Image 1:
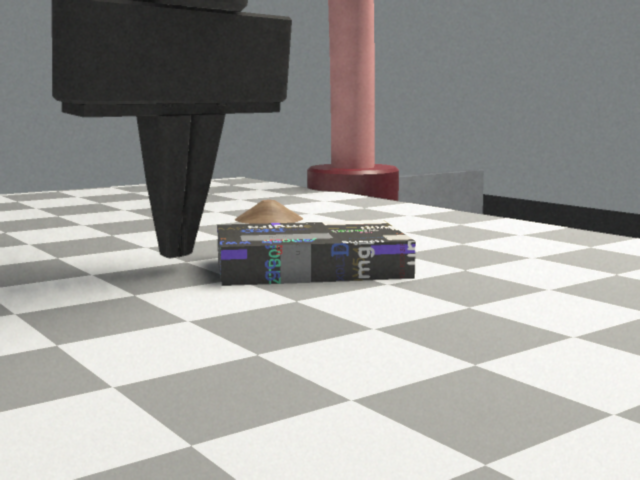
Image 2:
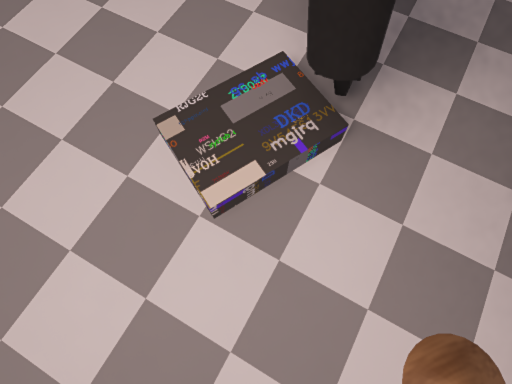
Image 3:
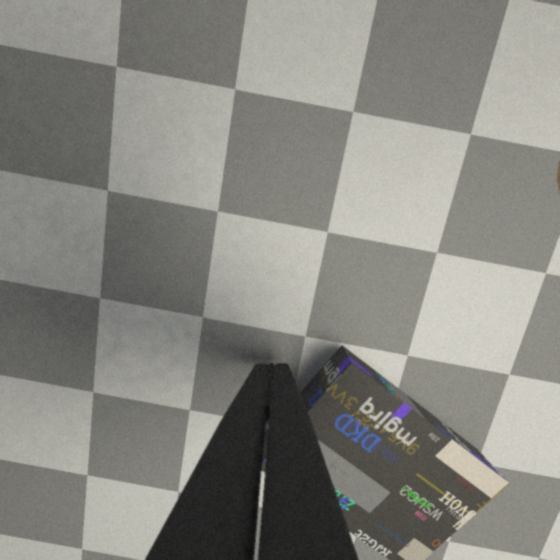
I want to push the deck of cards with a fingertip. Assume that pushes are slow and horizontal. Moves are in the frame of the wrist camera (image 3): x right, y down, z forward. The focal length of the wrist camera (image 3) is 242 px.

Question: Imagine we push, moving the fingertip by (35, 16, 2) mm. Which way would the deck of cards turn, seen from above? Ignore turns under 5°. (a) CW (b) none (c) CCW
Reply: a

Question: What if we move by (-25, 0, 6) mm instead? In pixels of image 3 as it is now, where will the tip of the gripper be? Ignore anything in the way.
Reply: (223, 364)

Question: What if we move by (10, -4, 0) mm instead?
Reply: (291, 361)
